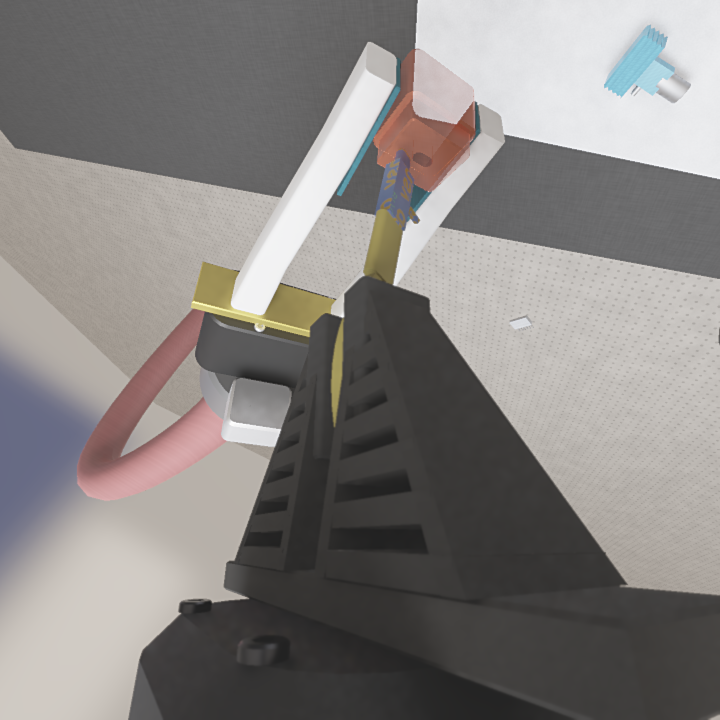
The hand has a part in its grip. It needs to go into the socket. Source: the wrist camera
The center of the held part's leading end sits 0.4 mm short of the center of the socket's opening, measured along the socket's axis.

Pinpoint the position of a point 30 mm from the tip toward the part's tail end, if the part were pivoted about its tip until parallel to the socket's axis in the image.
[398, 252]
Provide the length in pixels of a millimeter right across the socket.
3.8
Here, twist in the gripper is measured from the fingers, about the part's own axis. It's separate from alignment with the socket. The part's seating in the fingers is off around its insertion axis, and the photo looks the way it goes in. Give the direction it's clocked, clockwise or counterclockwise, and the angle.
clockwise, 24°
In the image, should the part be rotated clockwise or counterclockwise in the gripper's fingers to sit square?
counterclockwise
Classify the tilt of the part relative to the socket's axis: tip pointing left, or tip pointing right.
Right
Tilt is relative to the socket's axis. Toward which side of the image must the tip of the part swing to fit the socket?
Left
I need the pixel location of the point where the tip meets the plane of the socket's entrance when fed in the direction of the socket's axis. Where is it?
[403, 154]
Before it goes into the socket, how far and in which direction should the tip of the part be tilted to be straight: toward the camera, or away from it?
6° toward the camera
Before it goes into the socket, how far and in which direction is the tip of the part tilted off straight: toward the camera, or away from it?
6° away from the camera
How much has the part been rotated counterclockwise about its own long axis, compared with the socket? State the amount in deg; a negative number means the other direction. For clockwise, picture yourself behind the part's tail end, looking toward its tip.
-23
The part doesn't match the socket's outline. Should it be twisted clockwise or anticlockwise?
anticlockwise
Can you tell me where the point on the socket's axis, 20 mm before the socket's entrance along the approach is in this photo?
[420, 221]
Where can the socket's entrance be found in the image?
[422, 159]
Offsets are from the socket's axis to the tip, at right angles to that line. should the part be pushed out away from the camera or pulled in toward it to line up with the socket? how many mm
pushed out away from the camera, 1.7 mm
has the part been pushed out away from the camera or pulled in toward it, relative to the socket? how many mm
pulled in toward the camera, 1.7 mm
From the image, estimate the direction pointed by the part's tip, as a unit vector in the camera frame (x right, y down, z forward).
[0.18, -0.88, 0.45]
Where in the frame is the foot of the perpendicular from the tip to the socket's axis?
[422, 161]
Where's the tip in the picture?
[403, 155]
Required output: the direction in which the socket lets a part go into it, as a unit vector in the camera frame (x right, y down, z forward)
[0.08, -0.92, 0.37]
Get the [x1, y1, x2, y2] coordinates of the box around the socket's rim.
[412, 152, 432, 167]
